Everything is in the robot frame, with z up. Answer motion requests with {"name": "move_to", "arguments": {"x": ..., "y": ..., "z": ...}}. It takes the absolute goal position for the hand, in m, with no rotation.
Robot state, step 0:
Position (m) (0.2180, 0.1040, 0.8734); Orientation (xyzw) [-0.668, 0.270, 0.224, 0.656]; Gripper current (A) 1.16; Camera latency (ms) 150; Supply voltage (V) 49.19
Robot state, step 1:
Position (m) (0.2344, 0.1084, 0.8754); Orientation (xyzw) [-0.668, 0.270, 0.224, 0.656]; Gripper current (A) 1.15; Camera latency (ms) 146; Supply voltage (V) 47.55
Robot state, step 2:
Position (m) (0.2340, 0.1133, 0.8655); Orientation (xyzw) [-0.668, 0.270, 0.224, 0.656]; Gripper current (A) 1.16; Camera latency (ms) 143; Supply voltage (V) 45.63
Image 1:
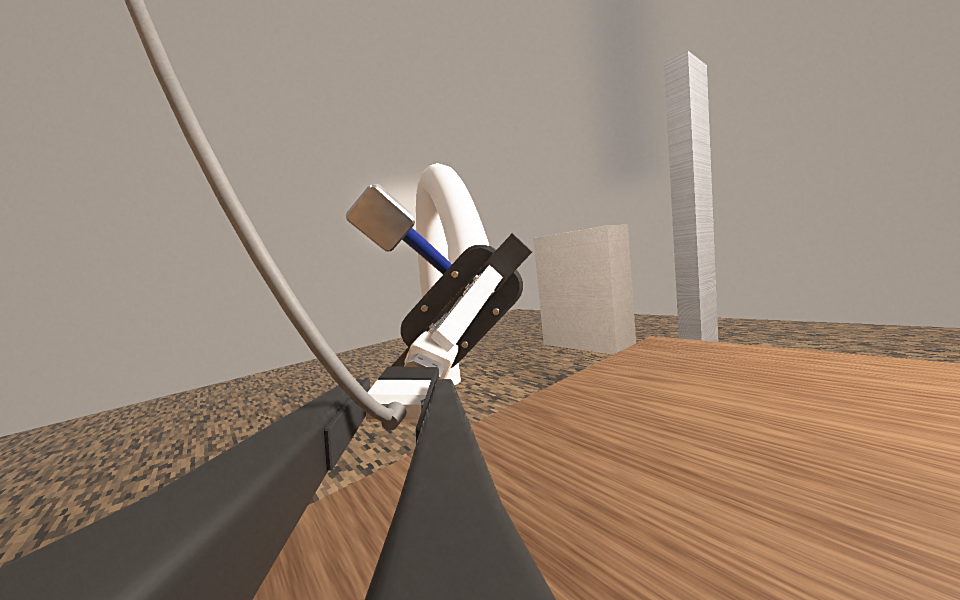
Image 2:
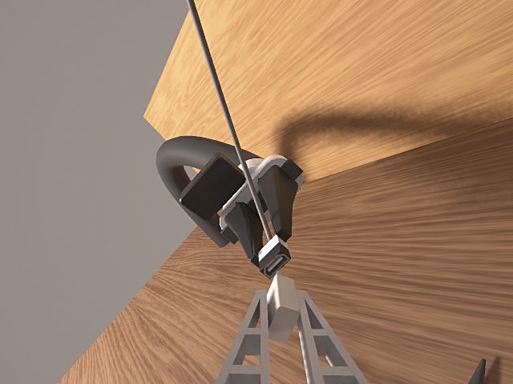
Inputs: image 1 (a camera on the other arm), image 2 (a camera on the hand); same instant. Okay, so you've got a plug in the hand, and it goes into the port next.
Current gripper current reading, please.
1.16 A

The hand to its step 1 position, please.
{"name": "move_to", "arguments": {"x": 0.2344, "y": 0.1084, "z": 0.8754}}

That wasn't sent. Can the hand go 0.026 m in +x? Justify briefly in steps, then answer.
Now at (0.2340, 0.1133, 0.8655)
Move by (0.0260, 0.0000, 0.0000)
x: 0.2340 + 0.0260 = 0.2600
y: 0.1133 + 0.0000 = 0.1133
z: 0.8655 + 0.0000 = 0.8655
Final answer: {"name": "move_to", "arguments": {"x": 0.2600, "y": 0.1133, "z": 0.8655}}
